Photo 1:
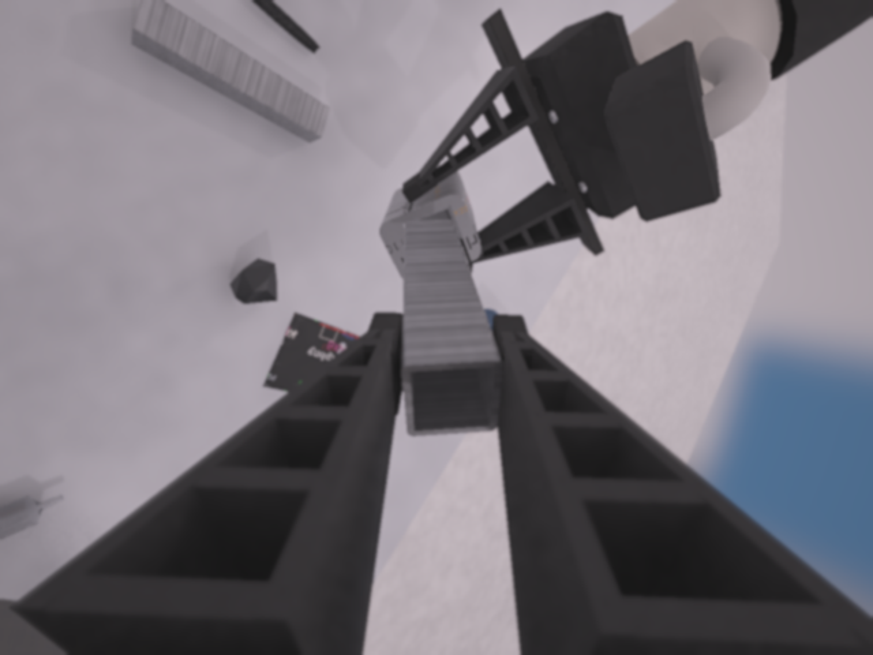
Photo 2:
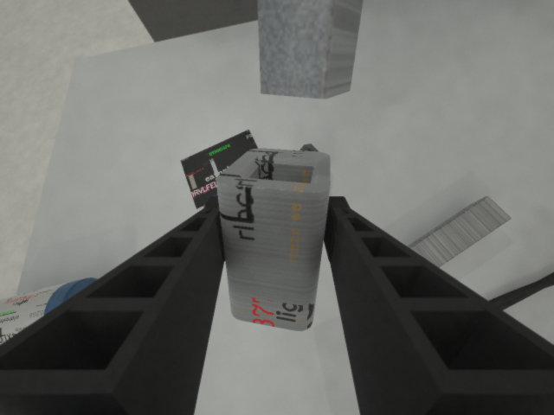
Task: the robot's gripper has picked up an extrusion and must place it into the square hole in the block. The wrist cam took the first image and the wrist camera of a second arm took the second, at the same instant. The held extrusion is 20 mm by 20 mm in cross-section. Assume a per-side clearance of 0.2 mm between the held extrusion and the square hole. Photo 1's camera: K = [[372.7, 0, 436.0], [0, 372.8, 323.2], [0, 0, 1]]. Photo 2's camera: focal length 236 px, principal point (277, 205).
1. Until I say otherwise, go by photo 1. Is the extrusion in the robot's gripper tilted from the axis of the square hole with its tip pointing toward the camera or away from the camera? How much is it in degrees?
2.1° away
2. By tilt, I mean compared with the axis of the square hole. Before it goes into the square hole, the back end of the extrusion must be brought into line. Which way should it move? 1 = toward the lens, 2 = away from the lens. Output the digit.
2
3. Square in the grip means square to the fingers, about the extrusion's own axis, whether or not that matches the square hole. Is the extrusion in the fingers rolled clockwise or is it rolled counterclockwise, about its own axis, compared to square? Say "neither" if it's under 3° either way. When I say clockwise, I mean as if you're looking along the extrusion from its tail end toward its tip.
neither
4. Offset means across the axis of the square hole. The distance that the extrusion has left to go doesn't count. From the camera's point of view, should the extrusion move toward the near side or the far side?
Toward the far side.
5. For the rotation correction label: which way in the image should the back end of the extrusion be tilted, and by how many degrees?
Left, 4.5°
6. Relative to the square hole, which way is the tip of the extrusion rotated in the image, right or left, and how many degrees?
Left, 4.5 degrees
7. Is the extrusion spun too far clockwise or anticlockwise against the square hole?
clockwise
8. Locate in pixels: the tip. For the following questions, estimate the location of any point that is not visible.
(429, 243)
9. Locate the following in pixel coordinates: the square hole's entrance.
(435, 237)
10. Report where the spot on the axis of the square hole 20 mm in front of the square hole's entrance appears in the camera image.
(434, 254)
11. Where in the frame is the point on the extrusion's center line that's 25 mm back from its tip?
(433, 268)
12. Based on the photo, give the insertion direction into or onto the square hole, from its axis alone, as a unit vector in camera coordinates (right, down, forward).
[0.01, -0.56, 0.83]
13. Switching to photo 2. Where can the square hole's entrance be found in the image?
(282, 167)
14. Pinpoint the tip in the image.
(306, 92)
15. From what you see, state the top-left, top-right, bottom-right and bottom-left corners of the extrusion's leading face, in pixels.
(258, 93), (293, 86), (351, 90), (325, 99)
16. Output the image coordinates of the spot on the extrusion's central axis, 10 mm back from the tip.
(309, 51)
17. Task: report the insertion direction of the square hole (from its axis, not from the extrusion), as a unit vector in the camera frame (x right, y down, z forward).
[-0.01, 0.89, 0.46]
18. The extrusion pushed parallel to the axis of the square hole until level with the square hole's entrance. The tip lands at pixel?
(301, 169)
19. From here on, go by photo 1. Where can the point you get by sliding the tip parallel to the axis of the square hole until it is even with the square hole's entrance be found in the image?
(431, 224)
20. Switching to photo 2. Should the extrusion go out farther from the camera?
Yes
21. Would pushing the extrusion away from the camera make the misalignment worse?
No
